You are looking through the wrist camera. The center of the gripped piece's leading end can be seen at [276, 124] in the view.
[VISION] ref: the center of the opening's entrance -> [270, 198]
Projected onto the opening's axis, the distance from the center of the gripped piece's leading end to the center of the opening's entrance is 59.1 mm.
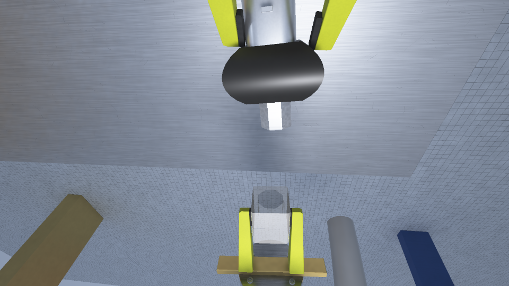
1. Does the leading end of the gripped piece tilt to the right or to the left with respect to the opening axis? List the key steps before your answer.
Leading end at [276, 124]
50 mm back along its center line: [268, 10]
If it were straight, that would be at [277, 9]
The difference has a component of 9.2 px to the left
At about 2.54 px/mm, that's 9.2 / 2.54 = 3.6 mm
Its tail end leans asin(3.6 / 50) = 4° that way, so its leading end points to the right
So: Right
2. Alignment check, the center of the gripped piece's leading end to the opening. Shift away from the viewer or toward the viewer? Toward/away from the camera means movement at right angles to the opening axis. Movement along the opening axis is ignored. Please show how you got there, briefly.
Leading end at [276, 124], opening at [270, 198]
Gap along the axis ≈ 59.1 mm
Pushed straight in, it lands at [275, 207]
Its miss has a component of 9.1 px toward the viewer
Scale that way ≈ 1.14 px/mm
Offset = 9.1 / 1.14 = 8.0 mm
So: Away
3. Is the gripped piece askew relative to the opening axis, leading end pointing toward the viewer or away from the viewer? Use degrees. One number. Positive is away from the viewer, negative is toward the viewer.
-4
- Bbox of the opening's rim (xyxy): [257, 189, 283, 208]
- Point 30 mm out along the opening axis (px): [270, 162]
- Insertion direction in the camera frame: [0.04, 0.86, 0.51]
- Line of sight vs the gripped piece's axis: 68°
